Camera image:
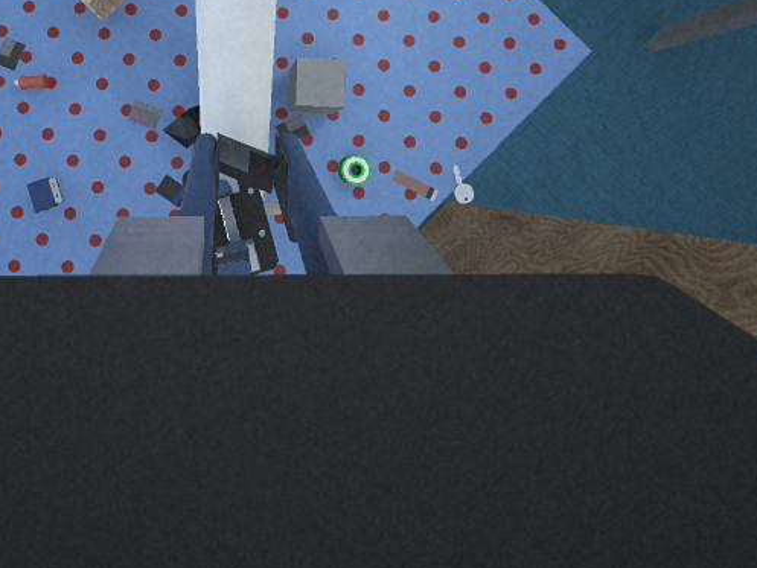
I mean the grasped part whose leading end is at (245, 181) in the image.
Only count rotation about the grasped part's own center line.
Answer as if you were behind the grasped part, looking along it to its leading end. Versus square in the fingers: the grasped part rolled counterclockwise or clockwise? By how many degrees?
clockwise, 25°
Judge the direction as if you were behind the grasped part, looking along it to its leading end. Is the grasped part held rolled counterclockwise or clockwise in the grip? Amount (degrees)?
clockwise, 25°
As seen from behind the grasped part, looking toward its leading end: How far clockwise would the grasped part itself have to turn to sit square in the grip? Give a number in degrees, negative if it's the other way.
-25
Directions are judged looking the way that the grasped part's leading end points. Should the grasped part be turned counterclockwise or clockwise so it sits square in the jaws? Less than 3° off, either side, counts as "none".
counterclockwise
